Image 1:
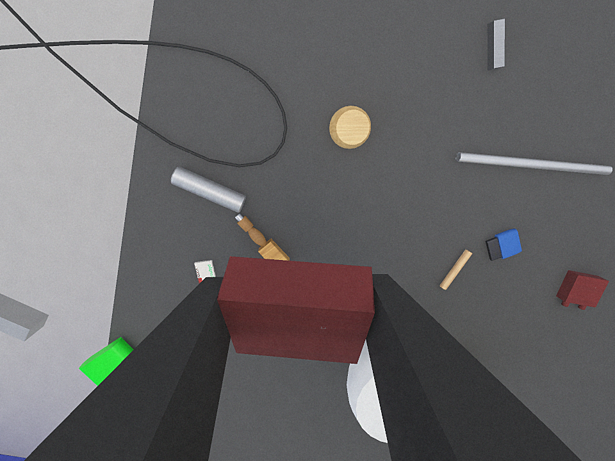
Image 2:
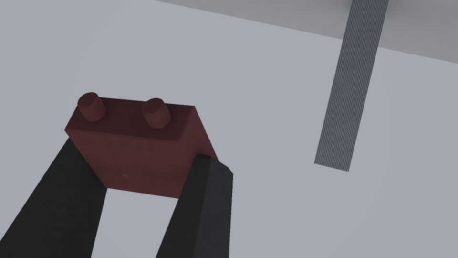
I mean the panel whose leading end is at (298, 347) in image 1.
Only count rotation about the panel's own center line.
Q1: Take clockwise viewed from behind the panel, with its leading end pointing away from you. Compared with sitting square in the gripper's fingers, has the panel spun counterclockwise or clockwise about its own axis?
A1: Clockwise
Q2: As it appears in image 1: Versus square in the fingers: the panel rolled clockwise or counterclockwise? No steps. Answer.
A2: Clockwise
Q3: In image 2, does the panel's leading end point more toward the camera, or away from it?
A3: Toward
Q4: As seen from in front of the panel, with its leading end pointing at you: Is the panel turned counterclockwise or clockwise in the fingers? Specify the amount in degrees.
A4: 6° counterclockwise
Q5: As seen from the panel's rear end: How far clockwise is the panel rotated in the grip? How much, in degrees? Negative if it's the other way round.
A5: 6
